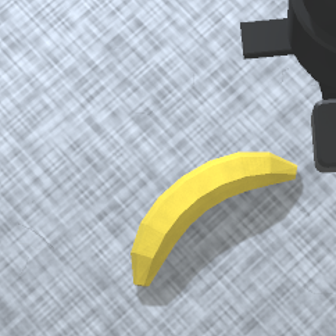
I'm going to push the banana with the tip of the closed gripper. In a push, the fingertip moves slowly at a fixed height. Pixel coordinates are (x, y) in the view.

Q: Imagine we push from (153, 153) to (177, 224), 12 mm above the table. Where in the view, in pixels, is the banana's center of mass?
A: (200, 201)

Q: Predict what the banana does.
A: It slides, and turns counterclockwise by about 30° (seen from above).
